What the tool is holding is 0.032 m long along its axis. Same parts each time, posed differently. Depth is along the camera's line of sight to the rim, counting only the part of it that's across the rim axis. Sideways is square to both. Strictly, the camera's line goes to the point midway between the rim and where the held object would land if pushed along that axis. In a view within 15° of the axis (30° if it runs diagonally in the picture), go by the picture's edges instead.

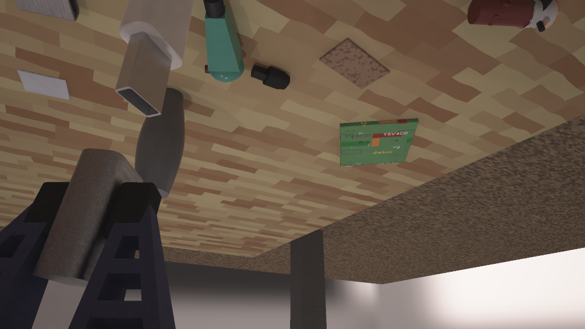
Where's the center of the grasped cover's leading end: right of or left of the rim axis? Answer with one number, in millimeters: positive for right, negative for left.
-2.1
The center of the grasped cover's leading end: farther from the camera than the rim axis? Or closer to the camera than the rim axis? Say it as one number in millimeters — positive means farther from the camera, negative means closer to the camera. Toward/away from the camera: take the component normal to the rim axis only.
-2.7
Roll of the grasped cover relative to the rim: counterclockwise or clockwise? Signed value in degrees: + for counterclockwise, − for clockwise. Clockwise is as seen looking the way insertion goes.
-22
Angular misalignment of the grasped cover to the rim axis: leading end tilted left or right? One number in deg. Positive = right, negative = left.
4
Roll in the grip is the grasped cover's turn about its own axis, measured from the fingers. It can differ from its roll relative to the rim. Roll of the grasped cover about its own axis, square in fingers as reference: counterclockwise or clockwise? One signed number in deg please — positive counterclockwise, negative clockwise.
-3
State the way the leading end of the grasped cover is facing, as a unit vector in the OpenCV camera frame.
[0.08, -0.88, 0.46]

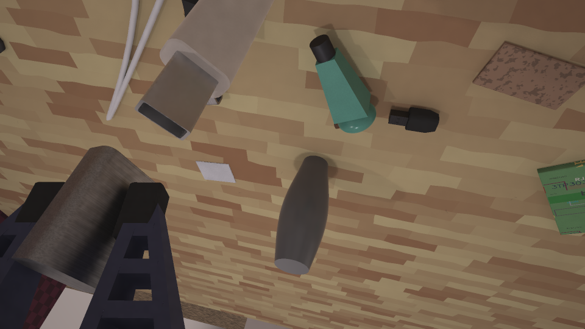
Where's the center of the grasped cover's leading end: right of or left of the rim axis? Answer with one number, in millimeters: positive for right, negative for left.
-1.4
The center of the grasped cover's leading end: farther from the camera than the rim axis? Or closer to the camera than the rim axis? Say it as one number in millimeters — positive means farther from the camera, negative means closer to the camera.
13.2
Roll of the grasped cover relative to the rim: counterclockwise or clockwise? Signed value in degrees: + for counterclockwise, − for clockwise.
-24
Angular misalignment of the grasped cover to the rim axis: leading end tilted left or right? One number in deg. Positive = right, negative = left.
-2
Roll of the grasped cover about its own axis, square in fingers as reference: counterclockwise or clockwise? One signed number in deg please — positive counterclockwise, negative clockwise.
25
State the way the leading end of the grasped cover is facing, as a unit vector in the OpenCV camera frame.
[0.22, -0.78, 0.58]

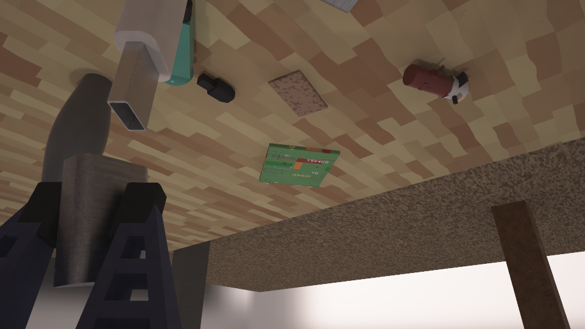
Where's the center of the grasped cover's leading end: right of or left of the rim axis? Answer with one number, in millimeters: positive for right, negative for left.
-1.5
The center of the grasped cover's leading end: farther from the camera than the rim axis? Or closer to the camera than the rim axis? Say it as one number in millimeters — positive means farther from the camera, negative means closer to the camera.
1.2
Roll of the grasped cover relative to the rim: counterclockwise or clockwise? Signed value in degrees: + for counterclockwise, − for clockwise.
30
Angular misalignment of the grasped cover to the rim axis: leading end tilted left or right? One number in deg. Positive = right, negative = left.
-11
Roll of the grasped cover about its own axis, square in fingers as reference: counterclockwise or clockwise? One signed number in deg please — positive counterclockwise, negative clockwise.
29
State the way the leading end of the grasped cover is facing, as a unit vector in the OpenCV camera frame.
[-0.12, -0.94, 0.32]

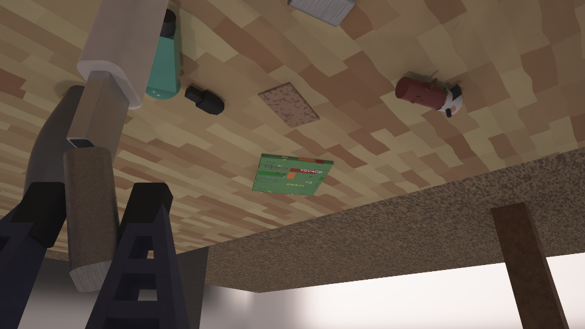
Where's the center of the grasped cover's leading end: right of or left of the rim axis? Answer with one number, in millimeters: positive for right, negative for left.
1.0
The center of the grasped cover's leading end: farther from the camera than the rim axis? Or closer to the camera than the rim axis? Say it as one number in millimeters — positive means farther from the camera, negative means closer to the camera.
1.7
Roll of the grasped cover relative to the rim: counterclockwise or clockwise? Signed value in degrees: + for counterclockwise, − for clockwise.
-21
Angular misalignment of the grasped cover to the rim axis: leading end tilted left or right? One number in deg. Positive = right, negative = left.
-16
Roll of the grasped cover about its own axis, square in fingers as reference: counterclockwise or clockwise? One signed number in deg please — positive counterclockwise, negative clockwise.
-21
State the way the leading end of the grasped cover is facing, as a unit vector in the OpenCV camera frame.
[-0.33, -0.83, 0.45]
